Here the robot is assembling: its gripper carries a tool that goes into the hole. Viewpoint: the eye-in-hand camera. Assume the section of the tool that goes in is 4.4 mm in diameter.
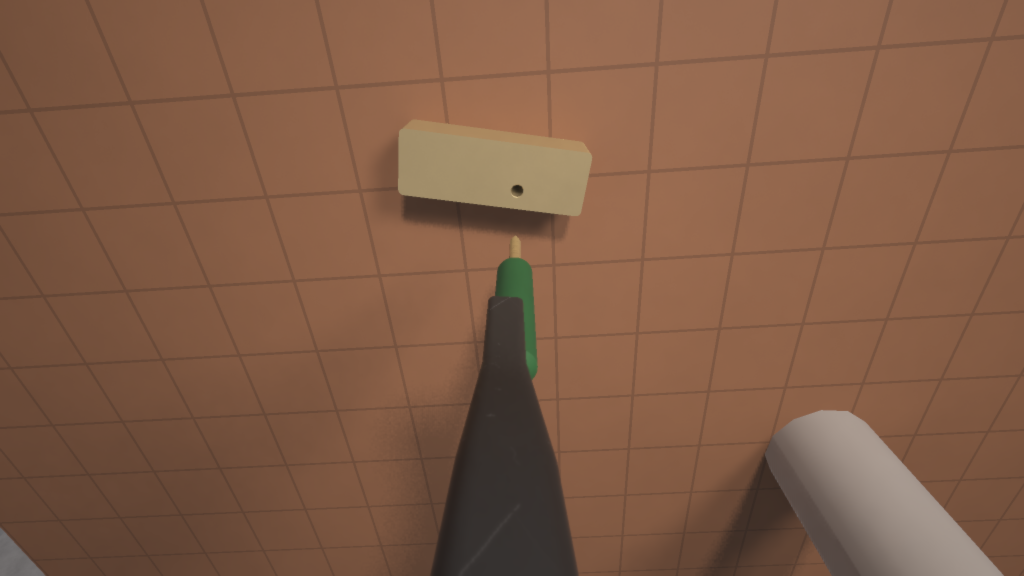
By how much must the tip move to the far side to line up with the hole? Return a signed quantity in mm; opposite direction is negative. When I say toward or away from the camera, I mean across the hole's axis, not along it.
-9.8
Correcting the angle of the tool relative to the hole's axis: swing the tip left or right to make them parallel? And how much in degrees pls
left, 1°
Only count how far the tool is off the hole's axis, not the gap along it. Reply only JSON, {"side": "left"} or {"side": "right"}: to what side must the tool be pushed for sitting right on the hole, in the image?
{"side": "right"}
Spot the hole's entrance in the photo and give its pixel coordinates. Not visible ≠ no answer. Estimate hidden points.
[517, 191]
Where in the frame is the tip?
[515, 236]
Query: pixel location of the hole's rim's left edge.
[511, 191]
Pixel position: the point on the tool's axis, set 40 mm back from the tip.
[514, 280]
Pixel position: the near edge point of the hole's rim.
[517, 185]
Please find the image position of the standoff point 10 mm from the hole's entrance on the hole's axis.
[517, 197]
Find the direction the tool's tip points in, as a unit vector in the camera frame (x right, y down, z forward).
[0.01, -0.48, 0.88]
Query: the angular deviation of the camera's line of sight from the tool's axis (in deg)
22°
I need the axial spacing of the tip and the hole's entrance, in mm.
31.3 mm
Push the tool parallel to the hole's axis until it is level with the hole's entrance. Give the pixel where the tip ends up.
[514, 211]
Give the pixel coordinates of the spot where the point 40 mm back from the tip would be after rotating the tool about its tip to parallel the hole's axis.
[515, 280]
